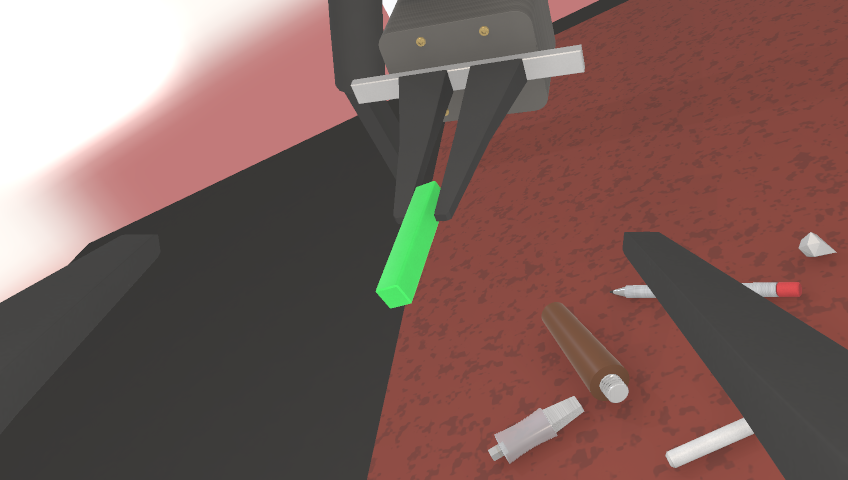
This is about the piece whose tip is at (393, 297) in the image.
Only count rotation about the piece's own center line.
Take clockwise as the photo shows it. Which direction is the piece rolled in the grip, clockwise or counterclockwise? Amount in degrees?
counterclockwise, 16.4°
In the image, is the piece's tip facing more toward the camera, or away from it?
toward
